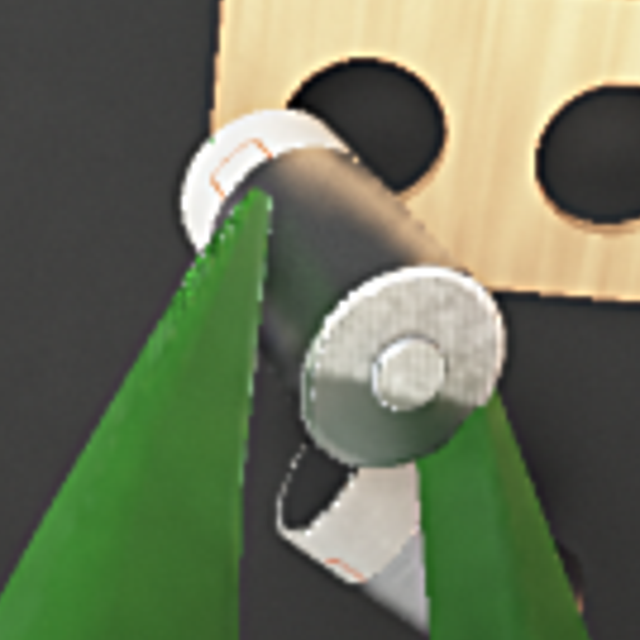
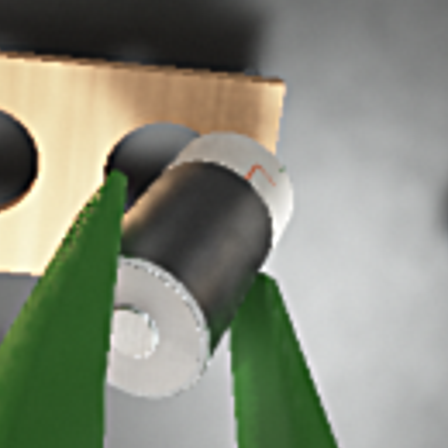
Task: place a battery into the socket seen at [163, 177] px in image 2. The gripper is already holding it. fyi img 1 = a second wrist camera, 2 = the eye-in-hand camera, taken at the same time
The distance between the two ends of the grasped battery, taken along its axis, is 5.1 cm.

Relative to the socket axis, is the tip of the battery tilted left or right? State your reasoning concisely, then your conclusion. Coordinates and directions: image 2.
Tip at x=232, y=189
50 mm back along its center line: x=132, y=329
If it were straight, that would be at x=250, y=340
The difference has a component of 117.4 px left
At about 6.29 px/mm, that's 117.4 / 6.29 = 18.7 mm
Its rear end leans asin(18.7 / 50) = 22° that way, so its tip points right
Answer: Right
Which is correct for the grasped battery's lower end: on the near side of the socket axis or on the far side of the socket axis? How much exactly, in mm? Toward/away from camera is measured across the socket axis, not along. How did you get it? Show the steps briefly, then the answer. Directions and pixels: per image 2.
Image 2: tip at x=232, y=189, socket at x=163, y=177
Image 1: tip at x=266, y=190, socket at x=363, y=136
Let g be the gap along the axis, d the offset away from image 2's camera, and s the offset to the right in image 2
s ≈ 14.8 mm
In image 2 it looks 1.9 mm out along the axis: 0.46 g + 0.89 d - 0.07 s = 1.9
In image 1 it looks 7.4 mm out along the axis: 0.41 g - 0.91 d = 7.4
Solving: g = 11.8 mm, d = -2.8 mm
Answer: Near side, 2.8 mm
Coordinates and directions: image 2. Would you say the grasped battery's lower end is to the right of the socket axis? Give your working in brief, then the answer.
Tip at x=232, y=189, socket at x=163, y=177
Gap along the axis ≈ 11.7 mm
Pushed straight in, it lands at x=229, y=163
Its miss has a component of 67.3 px right
Scale that way ≈ 4.55 px/mm
Offset = 67.3 / 4.55 = 14.8 mm
Answer: Yes
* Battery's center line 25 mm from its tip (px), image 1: x=327, y=269
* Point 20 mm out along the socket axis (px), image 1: x=366, y=195
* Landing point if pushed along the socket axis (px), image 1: x=270, y=156
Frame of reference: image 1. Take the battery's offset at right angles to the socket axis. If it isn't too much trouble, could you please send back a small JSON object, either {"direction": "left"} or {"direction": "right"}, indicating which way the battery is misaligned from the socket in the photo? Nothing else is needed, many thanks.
{"direction": "left"}
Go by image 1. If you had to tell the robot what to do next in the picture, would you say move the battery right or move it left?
I'd say move it right.
